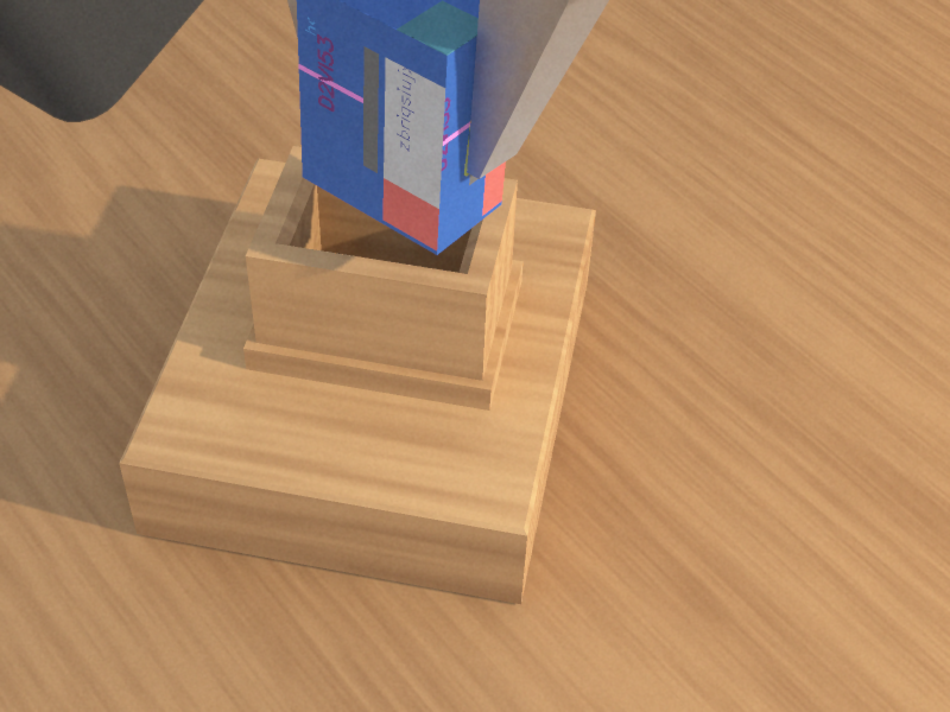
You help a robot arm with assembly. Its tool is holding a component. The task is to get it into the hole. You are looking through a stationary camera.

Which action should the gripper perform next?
Tilt the component's rear end 3° nearer to the camera, pivoting on its lower end. Twist it 27° anticlockwise, as seen from its rear end. Shift the component 3.1 mm to the left and 5.4 mm further from the camera. Then slide it straight in.
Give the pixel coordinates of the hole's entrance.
[385, 216]
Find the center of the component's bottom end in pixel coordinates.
[401, 191]
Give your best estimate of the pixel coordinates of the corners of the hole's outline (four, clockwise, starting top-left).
[315, 171], [479, 196], [459, 265], [288, 237]
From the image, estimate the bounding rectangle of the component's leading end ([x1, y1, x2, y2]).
[302, 132, 501, 255]
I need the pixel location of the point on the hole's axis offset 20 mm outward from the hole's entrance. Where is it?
[383, 135]
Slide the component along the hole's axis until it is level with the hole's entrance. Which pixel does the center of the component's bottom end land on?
[402, 236]
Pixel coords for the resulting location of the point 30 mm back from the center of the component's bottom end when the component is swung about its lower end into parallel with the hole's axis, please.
[399, 56]
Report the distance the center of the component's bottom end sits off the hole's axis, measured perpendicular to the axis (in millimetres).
6.2 mm
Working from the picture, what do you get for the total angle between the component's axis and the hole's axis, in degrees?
3°
